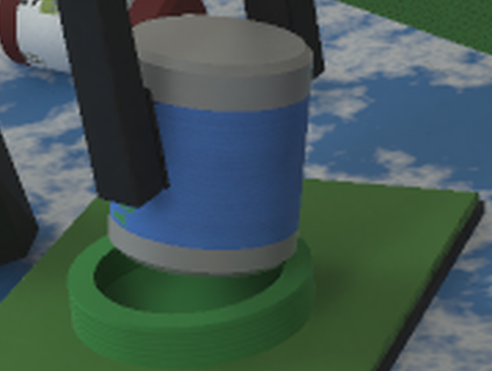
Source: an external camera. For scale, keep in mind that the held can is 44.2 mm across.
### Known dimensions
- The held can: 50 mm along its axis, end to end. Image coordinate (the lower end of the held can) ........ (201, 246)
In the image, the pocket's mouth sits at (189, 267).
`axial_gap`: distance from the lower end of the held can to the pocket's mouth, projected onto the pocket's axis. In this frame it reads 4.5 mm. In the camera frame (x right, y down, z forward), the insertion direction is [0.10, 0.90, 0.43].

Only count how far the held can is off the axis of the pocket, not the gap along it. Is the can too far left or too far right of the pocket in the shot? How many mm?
Right, 3.4 mm
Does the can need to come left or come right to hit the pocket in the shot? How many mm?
Left, 3.4 mm
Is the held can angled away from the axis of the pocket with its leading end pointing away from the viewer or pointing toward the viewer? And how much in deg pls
6 degrees toward
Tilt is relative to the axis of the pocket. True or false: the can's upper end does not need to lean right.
true
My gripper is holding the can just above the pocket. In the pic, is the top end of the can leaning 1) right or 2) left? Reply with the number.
1
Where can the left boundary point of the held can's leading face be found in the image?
(116, 241)
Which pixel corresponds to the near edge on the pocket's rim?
(193, 312)
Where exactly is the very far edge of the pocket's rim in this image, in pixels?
(185, 225)
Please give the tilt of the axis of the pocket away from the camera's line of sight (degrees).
63
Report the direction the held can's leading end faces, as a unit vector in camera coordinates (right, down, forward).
[-0.07, 0.94, 0.33]
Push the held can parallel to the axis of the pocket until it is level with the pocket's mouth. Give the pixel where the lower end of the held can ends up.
(203, 263)
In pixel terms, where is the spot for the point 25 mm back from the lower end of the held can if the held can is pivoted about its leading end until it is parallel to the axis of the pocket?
(192, 149)
